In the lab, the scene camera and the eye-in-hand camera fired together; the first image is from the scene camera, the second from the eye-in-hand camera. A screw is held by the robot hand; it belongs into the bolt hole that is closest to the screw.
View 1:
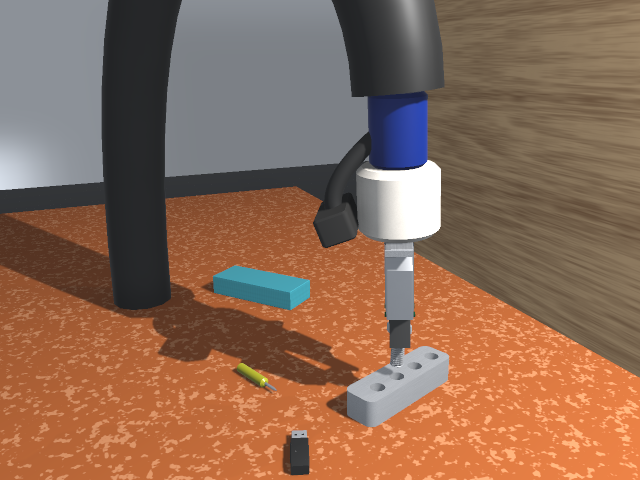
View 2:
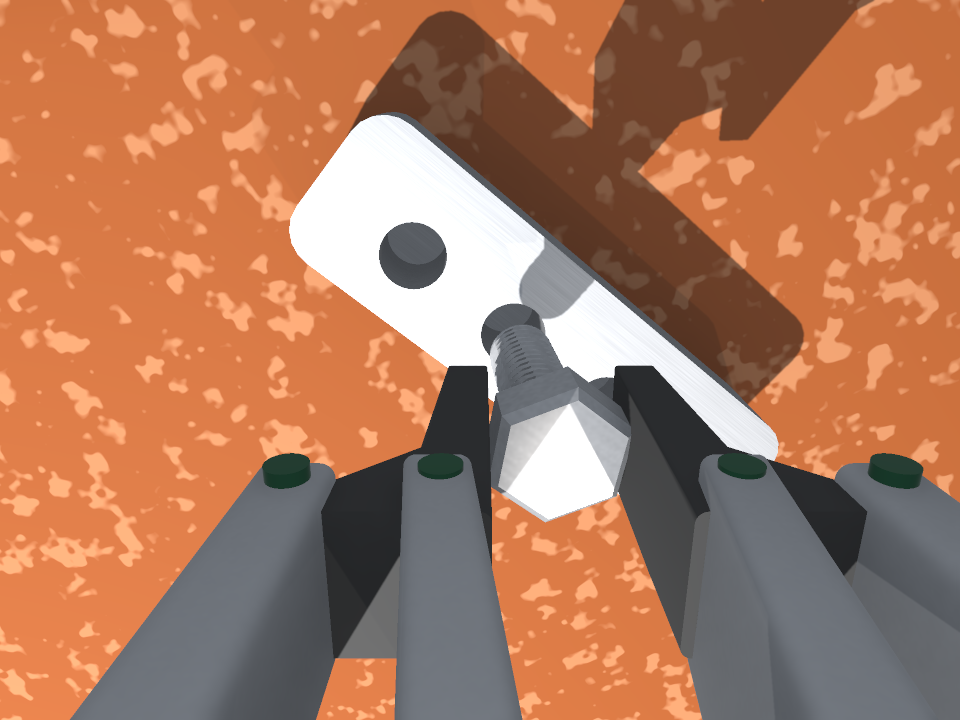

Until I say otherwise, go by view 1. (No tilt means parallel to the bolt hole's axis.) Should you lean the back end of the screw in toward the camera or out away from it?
toward
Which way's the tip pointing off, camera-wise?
Toward the camera.
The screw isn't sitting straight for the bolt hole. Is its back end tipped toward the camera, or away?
Away
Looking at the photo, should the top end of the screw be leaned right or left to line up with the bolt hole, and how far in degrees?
Left, 2°
